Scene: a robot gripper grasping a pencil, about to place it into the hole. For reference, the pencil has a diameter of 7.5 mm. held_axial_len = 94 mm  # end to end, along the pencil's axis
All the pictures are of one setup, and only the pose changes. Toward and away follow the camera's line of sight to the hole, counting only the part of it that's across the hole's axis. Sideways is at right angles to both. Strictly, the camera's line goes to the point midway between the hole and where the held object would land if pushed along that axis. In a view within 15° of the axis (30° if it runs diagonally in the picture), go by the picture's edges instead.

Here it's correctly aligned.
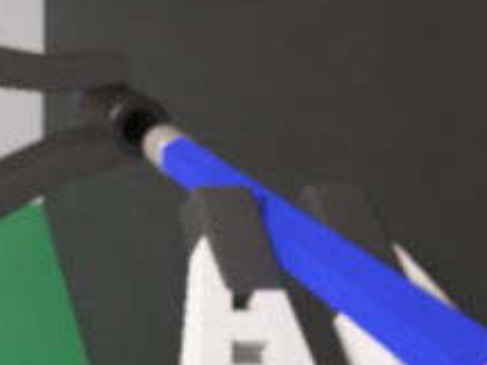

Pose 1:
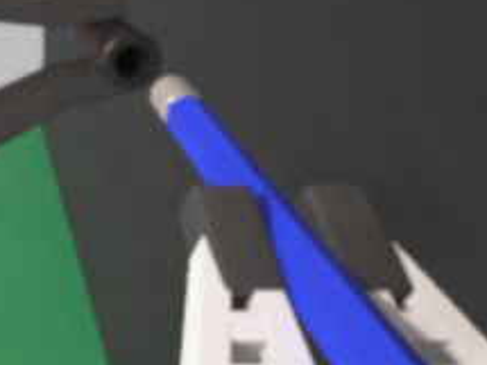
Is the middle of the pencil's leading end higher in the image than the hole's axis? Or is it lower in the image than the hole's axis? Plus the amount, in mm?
0.1 mm higher
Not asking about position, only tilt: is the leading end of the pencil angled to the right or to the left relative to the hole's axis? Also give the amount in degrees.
1° right
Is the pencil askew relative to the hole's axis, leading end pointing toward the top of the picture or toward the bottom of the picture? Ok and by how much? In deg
7° up
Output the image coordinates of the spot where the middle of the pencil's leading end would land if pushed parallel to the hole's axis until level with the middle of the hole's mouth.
(132, 61)

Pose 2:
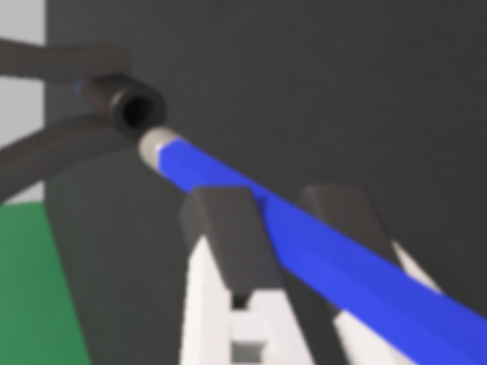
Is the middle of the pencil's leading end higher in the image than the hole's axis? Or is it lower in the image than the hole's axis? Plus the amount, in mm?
0.7 mm lower
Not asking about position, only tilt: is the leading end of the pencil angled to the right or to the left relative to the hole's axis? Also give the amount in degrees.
1° left
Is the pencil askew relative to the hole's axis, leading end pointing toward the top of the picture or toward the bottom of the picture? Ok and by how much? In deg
1° down
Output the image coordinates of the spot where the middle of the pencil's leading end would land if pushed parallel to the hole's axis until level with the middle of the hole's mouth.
(116, 115)

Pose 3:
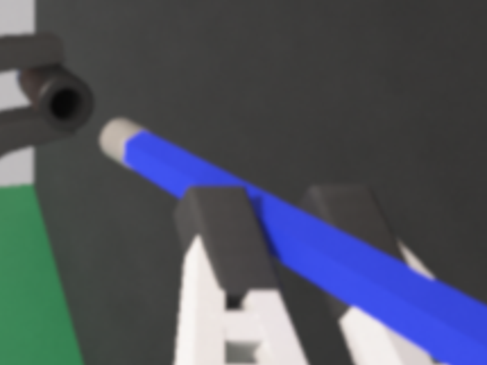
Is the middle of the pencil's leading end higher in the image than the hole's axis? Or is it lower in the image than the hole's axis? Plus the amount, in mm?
0.1 mm higher
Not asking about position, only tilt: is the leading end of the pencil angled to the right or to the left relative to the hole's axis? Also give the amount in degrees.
11° left
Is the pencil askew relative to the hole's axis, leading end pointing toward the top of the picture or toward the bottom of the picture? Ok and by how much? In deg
1° up
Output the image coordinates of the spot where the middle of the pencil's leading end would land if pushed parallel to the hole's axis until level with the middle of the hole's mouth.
(82, 104)

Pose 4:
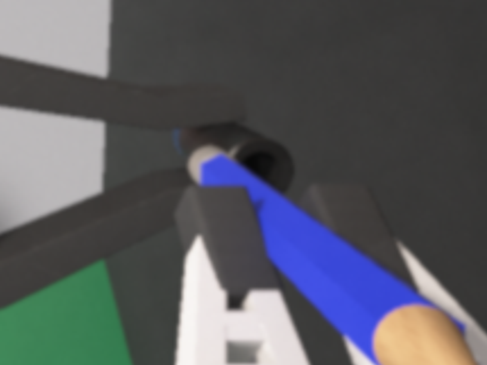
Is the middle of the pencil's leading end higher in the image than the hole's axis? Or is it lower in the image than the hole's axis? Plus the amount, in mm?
1.3 mm higher
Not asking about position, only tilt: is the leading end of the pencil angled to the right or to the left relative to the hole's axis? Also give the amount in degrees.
7° right
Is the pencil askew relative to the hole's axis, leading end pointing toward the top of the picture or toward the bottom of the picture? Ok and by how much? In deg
3° down
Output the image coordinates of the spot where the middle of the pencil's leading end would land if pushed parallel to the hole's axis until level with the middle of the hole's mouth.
(207, 164)

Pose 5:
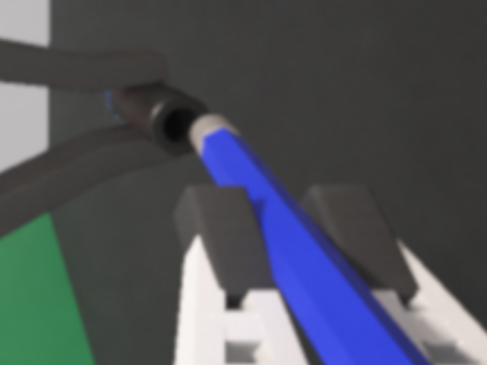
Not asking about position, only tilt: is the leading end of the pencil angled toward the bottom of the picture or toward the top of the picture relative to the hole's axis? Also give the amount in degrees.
8° up
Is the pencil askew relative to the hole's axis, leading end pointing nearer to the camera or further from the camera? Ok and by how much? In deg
8° further
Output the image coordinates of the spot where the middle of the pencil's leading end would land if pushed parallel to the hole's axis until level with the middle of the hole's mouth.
(182, 116)

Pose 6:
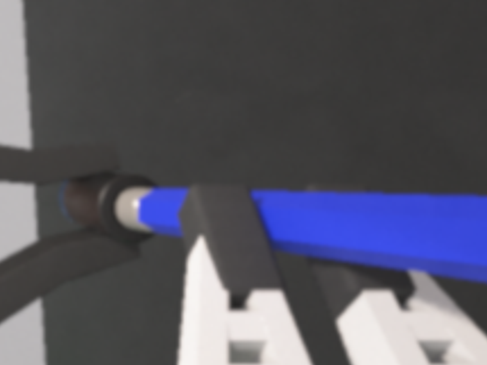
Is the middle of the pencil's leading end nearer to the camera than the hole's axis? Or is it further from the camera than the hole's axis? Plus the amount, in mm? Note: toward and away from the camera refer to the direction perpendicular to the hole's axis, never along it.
0.1 mm nearer
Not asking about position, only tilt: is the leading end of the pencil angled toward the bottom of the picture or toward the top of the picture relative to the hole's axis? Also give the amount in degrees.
3° down
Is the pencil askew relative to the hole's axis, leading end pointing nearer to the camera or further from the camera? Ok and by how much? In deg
6° nearer
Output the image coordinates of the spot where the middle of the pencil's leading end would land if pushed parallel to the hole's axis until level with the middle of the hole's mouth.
(132, 208)

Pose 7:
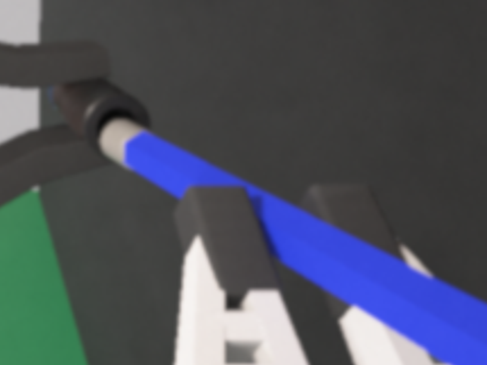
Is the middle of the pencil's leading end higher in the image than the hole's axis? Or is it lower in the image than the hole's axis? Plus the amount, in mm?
1.7 mm lower
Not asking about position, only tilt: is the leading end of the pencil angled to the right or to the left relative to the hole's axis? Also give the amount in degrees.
11° left
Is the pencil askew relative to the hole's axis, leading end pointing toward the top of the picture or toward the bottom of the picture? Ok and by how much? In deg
1° up
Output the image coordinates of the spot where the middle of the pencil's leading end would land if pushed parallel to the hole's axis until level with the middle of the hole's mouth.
(115, 136)
